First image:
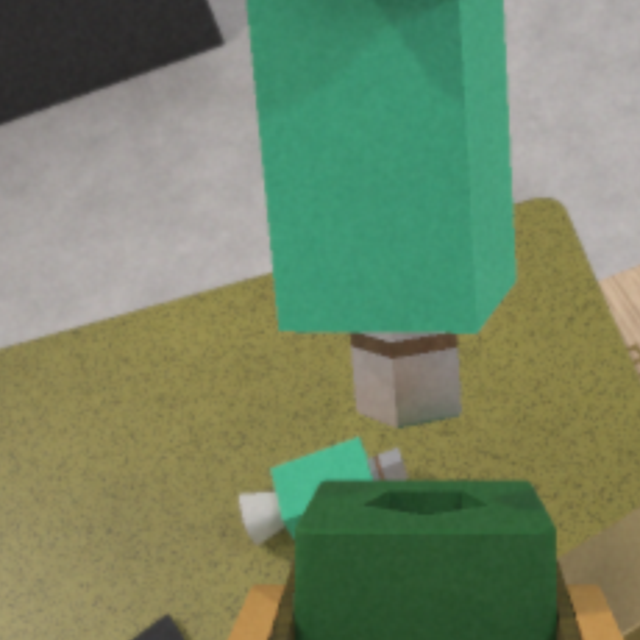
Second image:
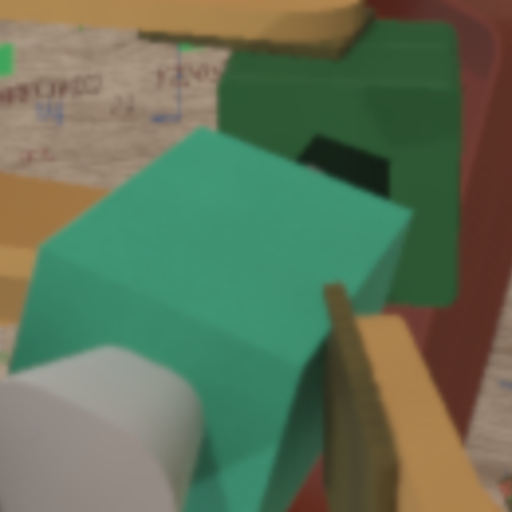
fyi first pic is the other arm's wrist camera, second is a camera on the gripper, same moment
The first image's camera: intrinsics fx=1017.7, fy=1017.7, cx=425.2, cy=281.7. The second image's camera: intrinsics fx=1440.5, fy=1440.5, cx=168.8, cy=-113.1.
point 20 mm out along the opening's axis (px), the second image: x=324, y=278
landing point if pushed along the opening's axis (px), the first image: x=413, y=504
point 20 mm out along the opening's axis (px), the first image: x=425, y=316
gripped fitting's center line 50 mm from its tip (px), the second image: x=98, y=461

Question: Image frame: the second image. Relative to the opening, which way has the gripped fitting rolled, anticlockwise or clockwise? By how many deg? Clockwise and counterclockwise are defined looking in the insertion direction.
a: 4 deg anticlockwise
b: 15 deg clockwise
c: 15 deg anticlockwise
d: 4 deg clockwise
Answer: b

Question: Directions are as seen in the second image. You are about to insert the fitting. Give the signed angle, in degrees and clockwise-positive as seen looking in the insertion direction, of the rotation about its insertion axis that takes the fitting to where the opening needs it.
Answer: -15°

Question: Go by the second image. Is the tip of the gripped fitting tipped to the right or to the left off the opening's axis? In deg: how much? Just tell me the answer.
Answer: right, 14 deg

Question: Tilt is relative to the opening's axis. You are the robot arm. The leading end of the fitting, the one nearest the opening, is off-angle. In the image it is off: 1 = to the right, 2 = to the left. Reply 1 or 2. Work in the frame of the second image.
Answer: 1

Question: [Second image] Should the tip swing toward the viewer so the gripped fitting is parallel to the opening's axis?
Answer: yes

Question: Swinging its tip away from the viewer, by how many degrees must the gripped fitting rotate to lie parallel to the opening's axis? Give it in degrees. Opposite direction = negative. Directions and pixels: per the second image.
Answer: -2

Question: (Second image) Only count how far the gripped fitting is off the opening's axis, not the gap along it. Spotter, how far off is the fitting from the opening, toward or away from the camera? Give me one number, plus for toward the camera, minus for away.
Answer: +1.1 mm
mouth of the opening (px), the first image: x=425, y=501
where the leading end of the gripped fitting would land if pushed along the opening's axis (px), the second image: x=320, y=180
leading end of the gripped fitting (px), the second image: x=313, y=220
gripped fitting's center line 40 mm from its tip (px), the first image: x=386, y=23
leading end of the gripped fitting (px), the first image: x=413, y=409
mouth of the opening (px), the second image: x=336, y=193
